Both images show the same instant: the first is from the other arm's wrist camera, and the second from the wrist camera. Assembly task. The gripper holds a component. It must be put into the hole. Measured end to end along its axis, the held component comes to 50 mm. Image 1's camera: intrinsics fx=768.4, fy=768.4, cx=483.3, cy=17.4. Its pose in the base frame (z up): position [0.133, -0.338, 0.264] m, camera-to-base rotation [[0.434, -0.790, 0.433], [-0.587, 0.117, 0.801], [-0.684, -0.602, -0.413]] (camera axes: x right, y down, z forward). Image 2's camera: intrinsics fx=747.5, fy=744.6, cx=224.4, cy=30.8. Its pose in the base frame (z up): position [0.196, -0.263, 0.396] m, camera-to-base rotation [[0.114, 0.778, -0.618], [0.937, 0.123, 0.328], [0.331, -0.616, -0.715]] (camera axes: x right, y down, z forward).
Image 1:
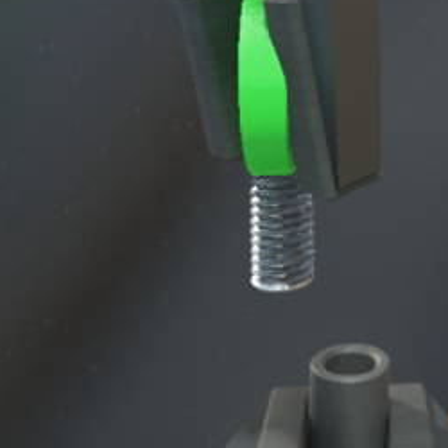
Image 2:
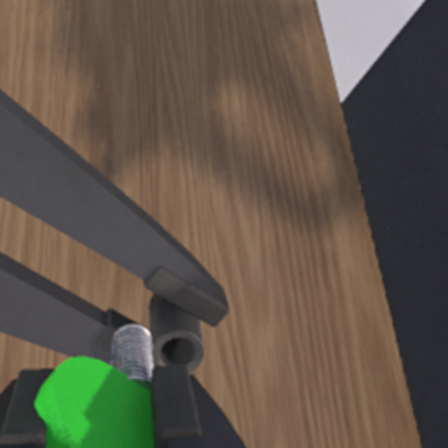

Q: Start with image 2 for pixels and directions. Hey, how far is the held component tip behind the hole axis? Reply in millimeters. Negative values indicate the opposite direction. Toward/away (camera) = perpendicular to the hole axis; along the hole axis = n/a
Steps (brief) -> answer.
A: Image 2: tip at (131, 341), hole at (177, 354)
Image 1: tip at (283, 279), hole at (350, 360)
Let g be the gap along the axis, d the offset away from image 2's camera, and s the offset to the right in image 2
s ≈ -11.9 mm
In image 2 it looks -4.5 mm out along the axis: 0.61 g + 0.79 d + 0.03 s = -4.5
In image 1 it looks 12.2 mm out along the axis: 0.9 g + 0.28 d + 0.33 s = 12.2
Solving: g = 25.7 mm, d = -25.1 mm
Final answer: -25.1
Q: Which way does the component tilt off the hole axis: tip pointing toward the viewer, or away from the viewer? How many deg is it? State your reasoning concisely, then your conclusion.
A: Tip at (131, 341)
30 mm back along its center line: (133, 426)
If it were straight, that would be at (132, 433)
The difference has a component of 6.8 px toward the viewer
At about 4.01 px/mm, that's 6.8 / 4.01 = 1.7 mm
Its tail end leans asin(1.7 / 30) = 3° that way, so its tip points away from the viewer
Final answer: away, 3°
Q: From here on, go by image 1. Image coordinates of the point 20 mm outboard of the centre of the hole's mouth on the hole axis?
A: (355, 260)
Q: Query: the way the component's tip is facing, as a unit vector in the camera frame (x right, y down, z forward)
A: [-0.01, 1.00, 0.06]
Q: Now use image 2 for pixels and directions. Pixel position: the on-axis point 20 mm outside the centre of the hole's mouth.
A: (182, 404)
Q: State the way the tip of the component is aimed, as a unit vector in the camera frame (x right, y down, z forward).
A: [-0.13, -0.19, 0.97]
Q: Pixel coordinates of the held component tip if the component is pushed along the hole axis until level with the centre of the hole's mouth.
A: (131, 281)
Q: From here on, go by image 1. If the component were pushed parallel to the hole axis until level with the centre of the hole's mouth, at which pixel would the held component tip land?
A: (276, 436)
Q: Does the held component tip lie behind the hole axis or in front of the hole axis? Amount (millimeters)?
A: in front, 25.0 mm
